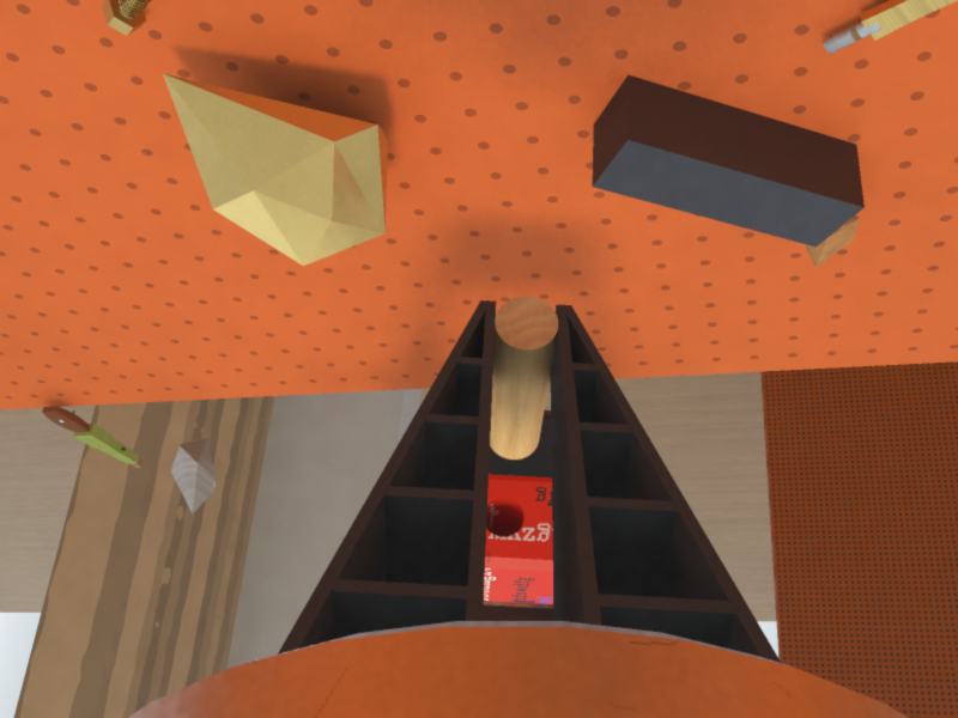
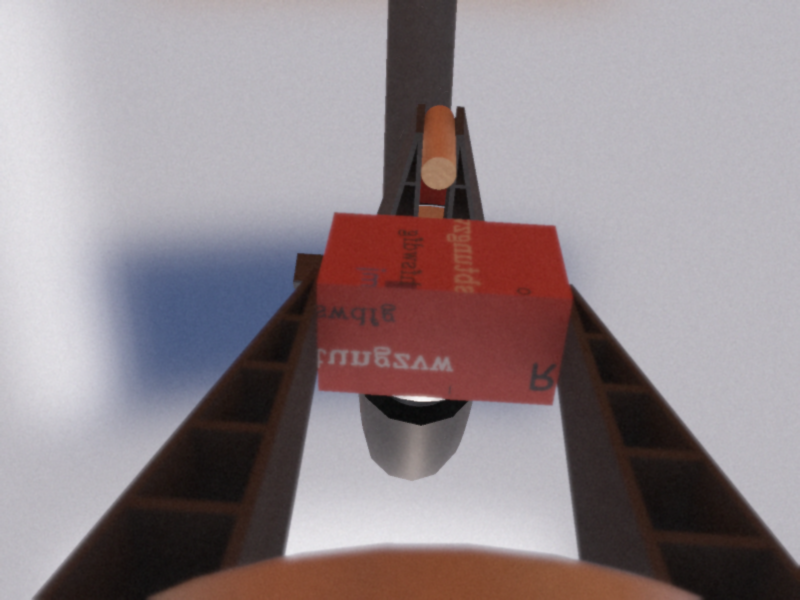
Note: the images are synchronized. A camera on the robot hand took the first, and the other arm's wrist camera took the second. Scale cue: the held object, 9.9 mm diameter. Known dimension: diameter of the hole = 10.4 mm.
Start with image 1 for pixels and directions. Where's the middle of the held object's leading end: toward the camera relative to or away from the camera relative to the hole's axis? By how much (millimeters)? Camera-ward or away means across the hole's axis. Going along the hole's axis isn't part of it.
7 mm toward
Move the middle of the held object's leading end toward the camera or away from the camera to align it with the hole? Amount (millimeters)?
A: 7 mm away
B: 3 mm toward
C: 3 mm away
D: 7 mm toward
A
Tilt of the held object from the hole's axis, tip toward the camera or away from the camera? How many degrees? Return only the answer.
0°
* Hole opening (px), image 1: (503, 517)
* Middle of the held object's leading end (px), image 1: (513, 436)
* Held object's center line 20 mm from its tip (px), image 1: (519, 387)
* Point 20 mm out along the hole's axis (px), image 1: (506, 486)
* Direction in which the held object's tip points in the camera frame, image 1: [-0.02, 0.49, 0.87]
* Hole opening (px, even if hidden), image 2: (437, 263)
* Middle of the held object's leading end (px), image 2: (438, 173)
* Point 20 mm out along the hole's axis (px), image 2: (438, 220)
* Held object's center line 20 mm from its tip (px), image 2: (439, 145)
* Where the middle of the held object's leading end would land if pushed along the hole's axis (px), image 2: (436, 291)
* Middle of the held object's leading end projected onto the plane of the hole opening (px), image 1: (501, 544)
